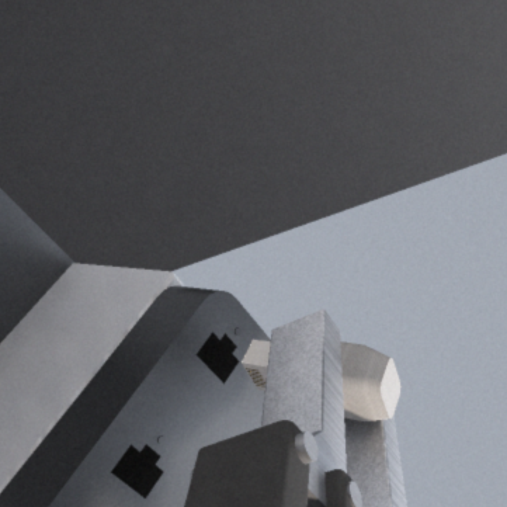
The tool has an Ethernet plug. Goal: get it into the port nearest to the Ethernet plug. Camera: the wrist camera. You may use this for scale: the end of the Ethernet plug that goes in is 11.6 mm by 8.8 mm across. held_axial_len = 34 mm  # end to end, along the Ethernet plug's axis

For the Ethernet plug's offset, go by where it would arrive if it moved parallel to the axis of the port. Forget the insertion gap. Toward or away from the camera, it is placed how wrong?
Too far away from the camera
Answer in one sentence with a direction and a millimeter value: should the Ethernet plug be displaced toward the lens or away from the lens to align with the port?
It should be displaced 1.2 mm toward the lens.
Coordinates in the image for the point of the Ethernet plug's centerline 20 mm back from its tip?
(331, 378)
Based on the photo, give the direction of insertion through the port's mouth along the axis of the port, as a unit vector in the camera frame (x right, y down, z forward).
[-0.73, -0.07, 0.68]
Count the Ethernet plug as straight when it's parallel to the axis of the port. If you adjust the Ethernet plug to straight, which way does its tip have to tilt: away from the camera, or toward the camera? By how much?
Away from the camera, 18 degrees
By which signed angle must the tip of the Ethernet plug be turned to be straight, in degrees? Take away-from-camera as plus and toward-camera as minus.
+18°
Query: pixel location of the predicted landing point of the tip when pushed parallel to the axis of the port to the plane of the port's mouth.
(222, 357)
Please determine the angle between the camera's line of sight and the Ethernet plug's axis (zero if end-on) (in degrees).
61 deg
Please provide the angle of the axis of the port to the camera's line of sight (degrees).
40 deg
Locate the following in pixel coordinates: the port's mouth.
(218, 358)
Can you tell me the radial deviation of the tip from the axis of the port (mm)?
1.2 mm
